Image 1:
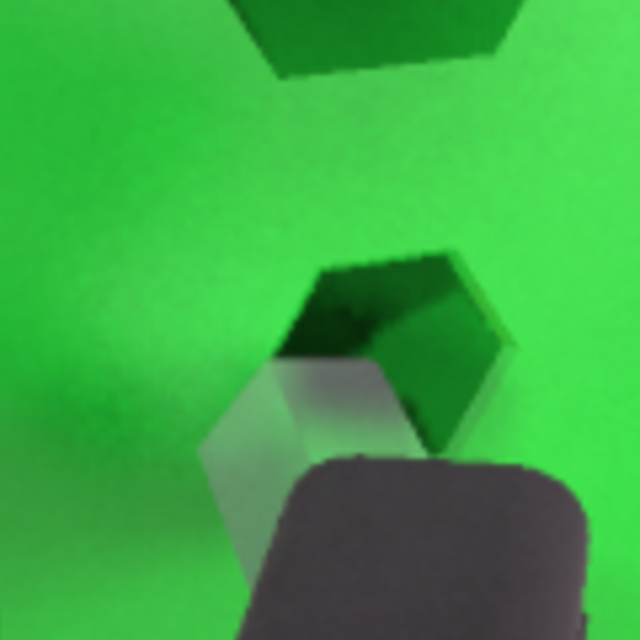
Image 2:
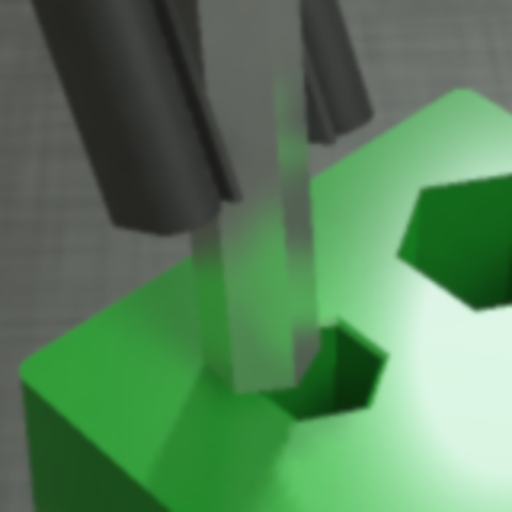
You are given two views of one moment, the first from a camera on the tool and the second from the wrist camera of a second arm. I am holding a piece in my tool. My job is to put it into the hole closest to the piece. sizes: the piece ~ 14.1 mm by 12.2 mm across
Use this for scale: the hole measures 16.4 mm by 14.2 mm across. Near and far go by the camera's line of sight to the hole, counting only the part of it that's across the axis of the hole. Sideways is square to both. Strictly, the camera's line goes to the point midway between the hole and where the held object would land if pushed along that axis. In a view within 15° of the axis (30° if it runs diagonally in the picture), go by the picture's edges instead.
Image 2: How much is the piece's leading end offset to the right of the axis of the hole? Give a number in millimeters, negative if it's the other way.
-6.7
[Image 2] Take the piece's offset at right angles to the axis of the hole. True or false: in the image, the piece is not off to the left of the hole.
False
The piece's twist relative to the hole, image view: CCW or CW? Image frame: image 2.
CW
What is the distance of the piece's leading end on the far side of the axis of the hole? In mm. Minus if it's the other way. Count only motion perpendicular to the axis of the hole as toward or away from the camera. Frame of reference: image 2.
1.3
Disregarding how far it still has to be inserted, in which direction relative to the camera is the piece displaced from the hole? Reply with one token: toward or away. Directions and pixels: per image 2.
away
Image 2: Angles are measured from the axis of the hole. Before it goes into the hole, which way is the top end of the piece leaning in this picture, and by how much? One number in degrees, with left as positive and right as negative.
3.6°
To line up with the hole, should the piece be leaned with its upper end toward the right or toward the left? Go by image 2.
Its upper end should be leaned toward the right.
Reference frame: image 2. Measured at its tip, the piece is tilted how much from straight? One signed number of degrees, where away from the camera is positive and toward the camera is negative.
-2.0°
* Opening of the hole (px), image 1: (387, 369)
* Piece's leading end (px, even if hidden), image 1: (306, 445)
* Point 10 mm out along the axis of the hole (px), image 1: (441, 442)
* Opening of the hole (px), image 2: (318, 367)
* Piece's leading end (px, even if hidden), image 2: (262, 356)
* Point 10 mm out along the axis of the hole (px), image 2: (319, 307)
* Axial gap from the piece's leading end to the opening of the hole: 0.6 mm
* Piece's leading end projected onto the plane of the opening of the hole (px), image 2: (262, 359)
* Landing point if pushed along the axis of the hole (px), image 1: (303, 440)
